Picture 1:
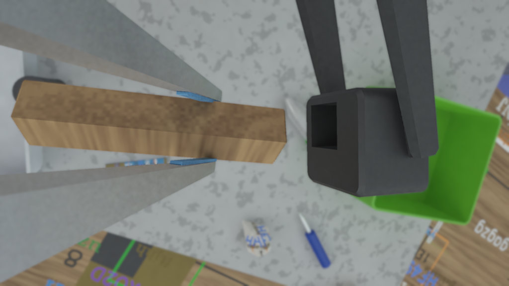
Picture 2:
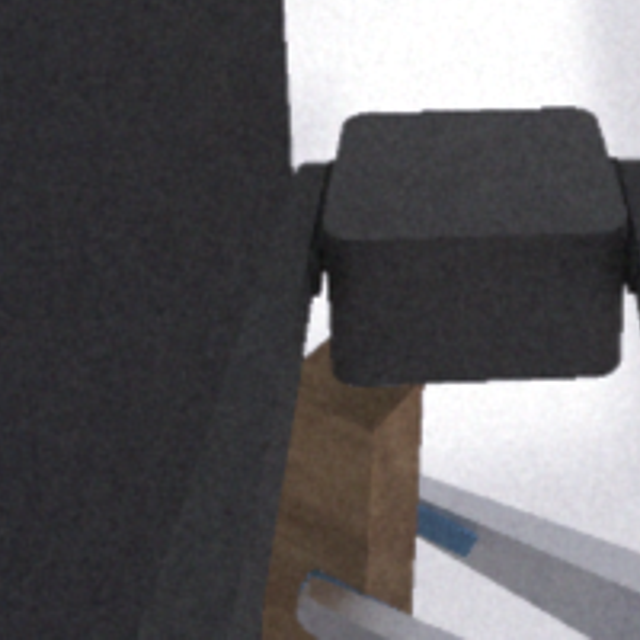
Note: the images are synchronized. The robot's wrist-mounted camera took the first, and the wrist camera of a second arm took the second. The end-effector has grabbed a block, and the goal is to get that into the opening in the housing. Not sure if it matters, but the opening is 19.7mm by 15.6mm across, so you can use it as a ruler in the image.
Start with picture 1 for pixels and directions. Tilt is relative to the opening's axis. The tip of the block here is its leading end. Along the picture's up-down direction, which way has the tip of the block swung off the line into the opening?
Downward
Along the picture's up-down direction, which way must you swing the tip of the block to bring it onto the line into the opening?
Upward
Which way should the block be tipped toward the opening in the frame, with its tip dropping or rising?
rising
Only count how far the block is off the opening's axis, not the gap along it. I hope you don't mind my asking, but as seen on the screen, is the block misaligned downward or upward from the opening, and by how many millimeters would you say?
Downward, 4 mm
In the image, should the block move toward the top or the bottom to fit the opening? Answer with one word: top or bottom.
top
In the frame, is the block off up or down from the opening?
down
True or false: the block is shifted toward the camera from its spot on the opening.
False
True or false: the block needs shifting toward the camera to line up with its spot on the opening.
True
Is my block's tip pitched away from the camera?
No.
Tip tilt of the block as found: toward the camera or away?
As found, the tip is tilted 4.0° toward the camera.
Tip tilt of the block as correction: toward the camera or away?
As correction, the tip should be tilted 4.0° away from the camera.
